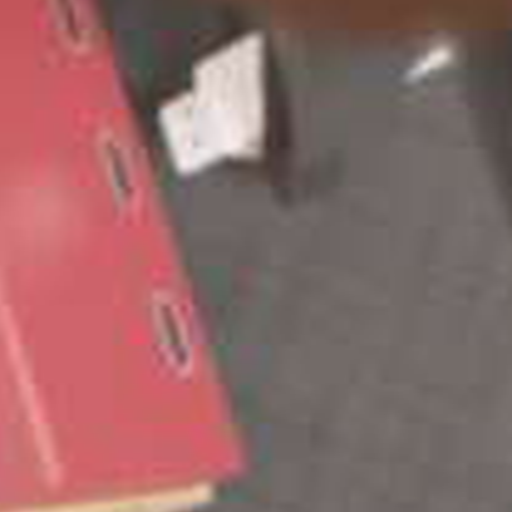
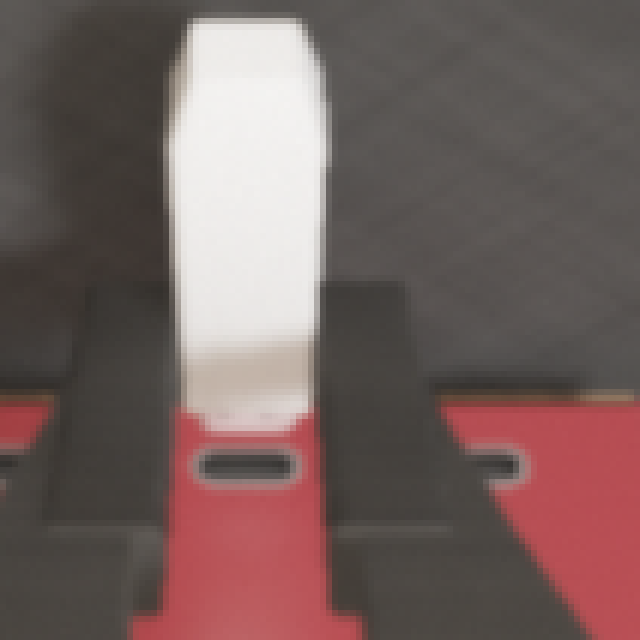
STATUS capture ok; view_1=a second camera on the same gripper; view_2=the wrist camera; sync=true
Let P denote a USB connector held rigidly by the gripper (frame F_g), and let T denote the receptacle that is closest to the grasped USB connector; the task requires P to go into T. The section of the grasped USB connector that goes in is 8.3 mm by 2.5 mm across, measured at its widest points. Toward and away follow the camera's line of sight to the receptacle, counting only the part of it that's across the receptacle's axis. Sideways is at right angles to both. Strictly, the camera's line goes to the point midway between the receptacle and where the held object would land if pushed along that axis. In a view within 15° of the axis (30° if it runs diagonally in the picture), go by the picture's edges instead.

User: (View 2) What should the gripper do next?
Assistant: It's lined up and straight, so guide it straight in.
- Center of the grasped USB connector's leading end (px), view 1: (174, 141)
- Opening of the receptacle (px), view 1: (119, 170)
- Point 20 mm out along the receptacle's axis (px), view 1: (257, 96)
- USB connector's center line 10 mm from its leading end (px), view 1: (244, 103)
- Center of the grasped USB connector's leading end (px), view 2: (246, 419)
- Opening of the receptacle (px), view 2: (246, 465)
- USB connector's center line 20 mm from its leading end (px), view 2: (246, 292)
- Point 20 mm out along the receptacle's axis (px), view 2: (246, 347)
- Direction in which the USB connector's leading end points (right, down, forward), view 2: [0.00, 0.61, 0.80]
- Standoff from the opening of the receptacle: 8 mm
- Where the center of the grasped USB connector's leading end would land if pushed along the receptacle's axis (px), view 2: (246, 465)
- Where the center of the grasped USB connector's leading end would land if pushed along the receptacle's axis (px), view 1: (119, 170)
